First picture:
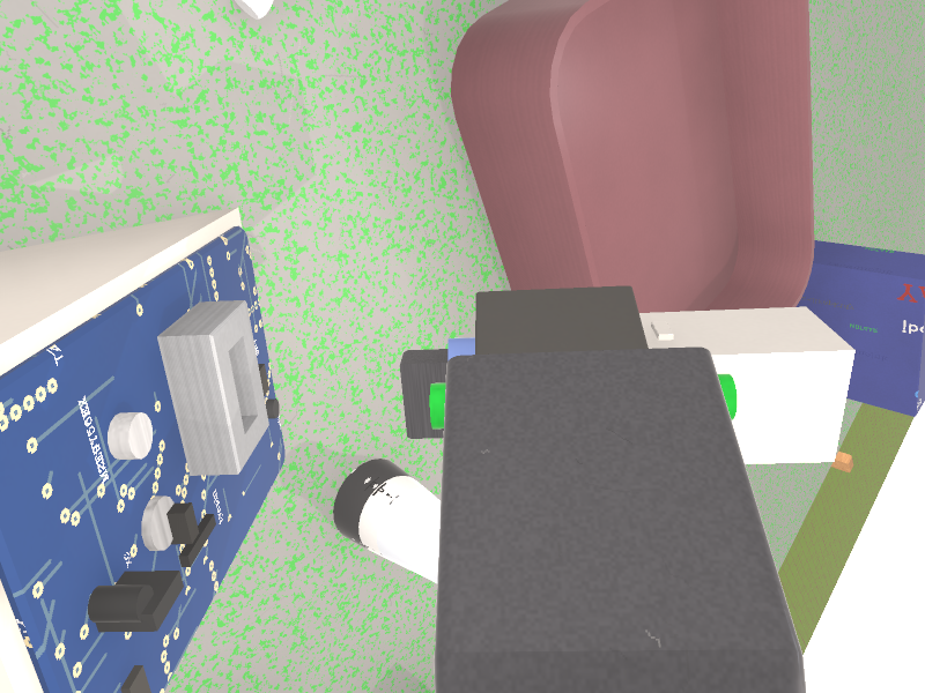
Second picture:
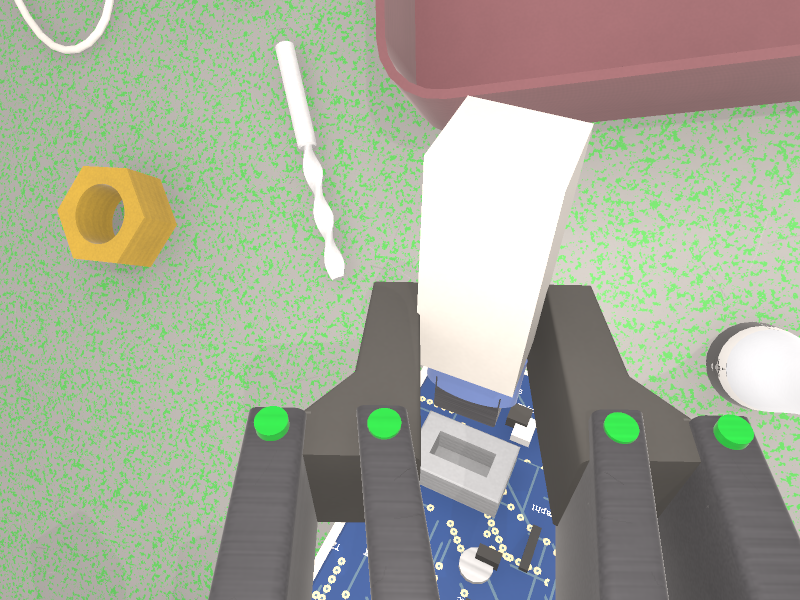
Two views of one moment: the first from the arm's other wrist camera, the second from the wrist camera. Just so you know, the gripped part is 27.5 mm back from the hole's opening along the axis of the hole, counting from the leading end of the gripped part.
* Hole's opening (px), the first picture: (243, 385)
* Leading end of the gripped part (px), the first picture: (405, 394)
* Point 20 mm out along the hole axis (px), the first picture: (363, 381)
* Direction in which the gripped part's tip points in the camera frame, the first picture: [-1.00, 0.04, 0.06]
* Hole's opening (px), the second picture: (462, 453)
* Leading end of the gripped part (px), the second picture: (467, 407)
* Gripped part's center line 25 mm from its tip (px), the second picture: (480, 329)
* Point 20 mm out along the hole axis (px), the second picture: (470, 408)
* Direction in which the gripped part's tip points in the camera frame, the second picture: [-0.01, 0.68, 0.73]
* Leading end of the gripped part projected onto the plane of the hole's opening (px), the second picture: (457, 470)
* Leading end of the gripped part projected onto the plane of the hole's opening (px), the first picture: (234, 400)
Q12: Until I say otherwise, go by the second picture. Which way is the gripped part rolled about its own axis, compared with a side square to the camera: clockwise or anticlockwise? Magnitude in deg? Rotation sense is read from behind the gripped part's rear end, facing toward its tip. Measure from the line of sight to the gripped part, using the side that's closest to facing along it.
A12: Clockwise, 12°
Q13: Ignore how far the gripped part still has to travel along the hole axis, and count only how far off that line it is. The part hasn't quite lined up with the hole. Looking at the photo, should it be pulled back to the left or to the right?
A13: It should be pulled back to the right.
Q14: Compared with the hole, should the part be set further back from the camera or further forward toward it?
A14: Further back
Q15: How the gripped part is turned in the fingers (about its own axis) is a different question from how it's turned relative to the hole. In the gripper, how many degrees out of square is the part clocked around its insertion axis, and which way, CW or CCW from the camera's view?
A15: 23° CW
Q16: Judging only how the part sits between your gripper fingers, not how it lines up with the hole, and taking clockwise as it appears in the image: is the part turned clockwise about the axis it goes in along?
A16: Yes
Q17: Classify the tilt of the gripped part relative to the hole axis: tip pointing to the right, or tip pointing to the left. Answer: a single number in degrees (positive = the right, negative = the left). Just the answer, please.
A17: 0
